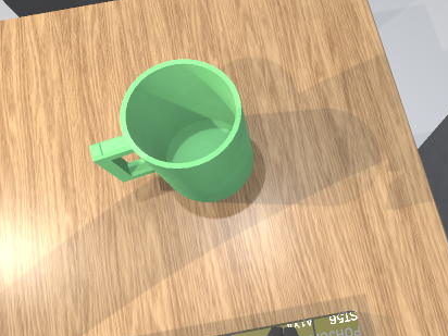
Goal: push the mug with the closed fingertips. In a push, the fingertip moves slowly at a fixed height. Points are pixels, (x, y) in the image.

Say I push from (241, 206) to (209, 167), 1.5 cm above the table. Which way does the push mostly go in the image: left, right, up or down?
up

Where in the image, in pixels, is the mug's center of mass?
(191, 145)

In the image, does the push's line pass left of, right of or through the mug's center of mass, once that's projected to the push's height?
Through it

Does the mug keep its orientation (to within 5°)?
Yes
